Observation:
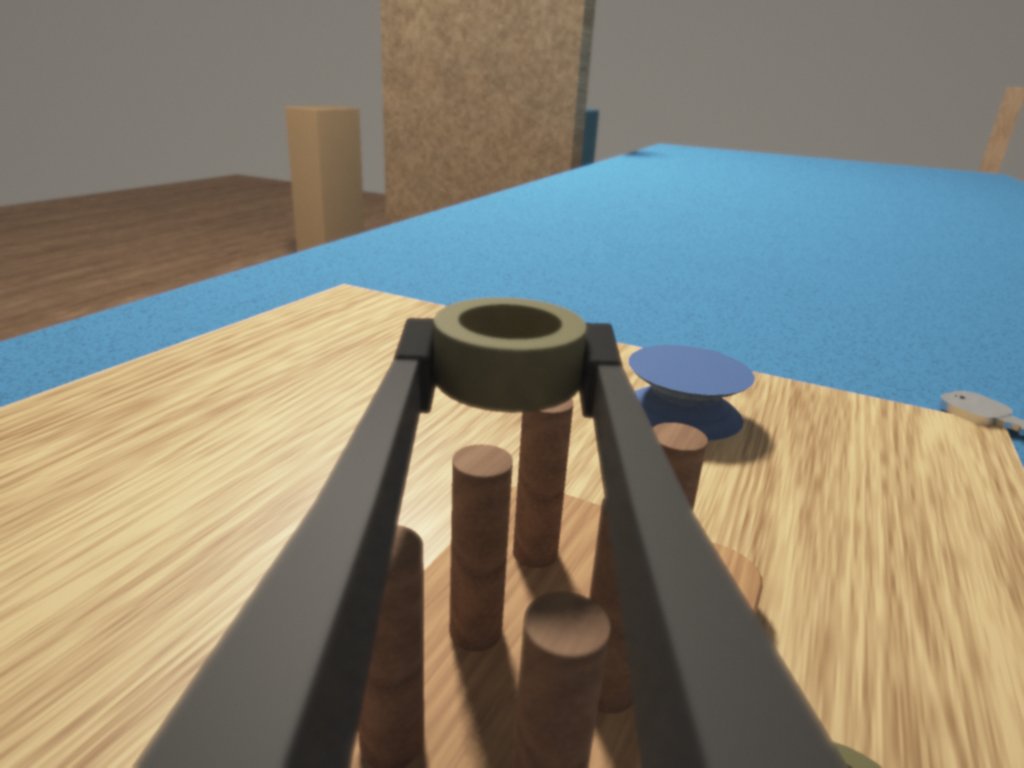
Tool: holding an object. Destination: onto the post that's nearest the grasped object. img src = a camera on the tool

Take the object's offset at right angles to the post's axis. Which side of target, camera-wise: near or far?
Near.
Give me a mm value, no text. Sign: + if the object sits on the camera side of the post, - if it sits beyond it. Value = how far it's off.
1.3
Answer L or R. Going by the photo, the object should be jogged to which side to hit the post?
L
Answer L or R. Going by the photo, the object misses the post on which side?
R
